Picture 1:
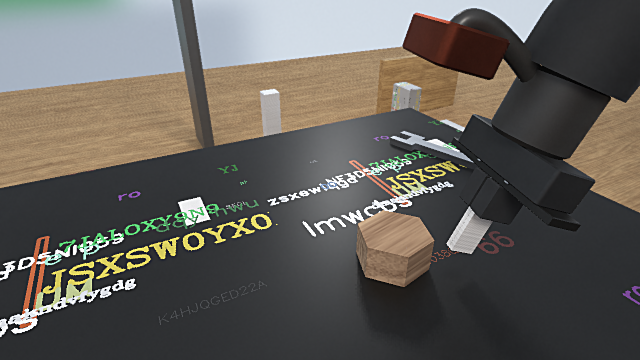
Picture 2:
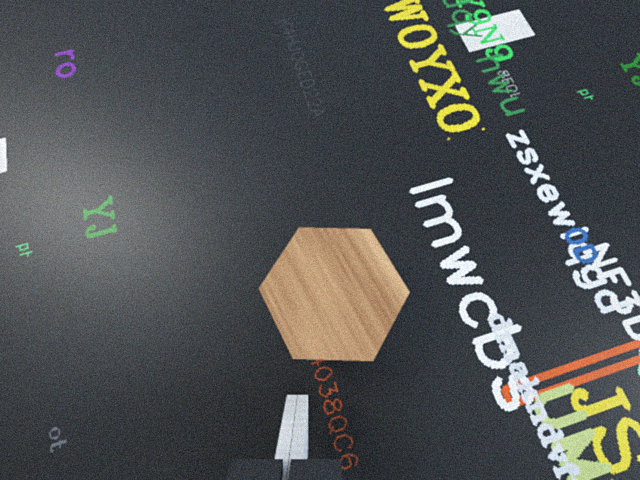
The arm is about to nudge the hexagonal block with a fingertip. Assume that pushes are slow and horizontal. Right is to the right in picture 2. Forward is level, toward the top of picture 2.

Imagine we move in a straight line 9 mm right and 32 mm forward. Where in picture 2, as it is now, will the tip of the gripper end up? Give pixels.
[320, 336]

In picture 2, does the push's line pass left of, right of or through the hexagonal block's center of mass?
Through it

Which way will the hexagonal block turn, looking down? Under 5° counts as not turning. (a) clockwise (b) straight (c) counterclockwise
b
